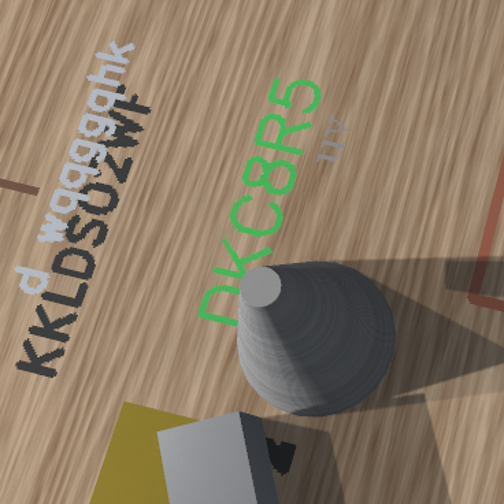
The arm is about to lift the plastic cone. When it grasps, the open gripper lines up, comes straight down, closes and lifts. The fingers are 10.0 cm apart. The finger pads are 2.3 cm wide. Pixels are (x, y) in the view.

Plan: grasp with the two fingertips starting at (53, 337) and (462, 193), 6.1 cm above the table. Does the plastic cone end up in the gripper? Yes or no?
Yes
